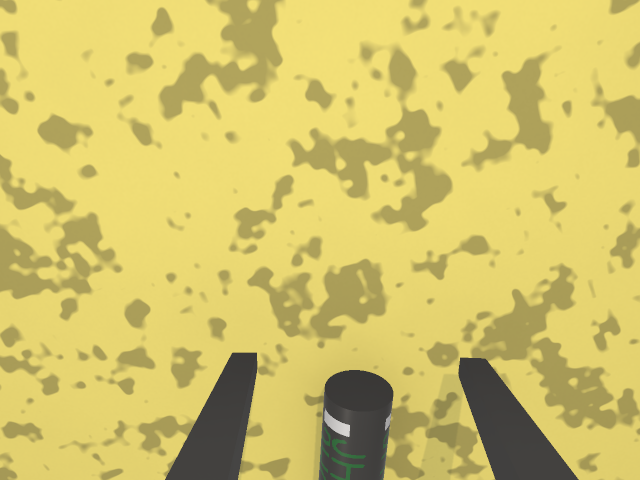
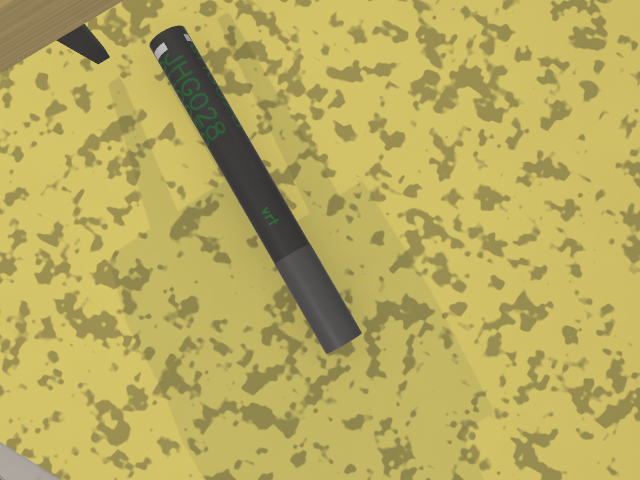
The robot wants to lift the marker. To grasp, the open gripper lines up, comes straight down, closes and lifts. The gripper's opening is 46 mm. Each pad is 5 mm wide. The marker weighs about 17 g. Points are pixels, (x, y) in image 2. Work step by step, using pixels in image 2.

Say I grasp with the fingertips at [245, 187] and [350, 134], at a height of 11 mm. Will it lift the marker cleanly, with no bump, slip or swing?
Way in: a finger hits the marker at [241, 182].
Answer: No
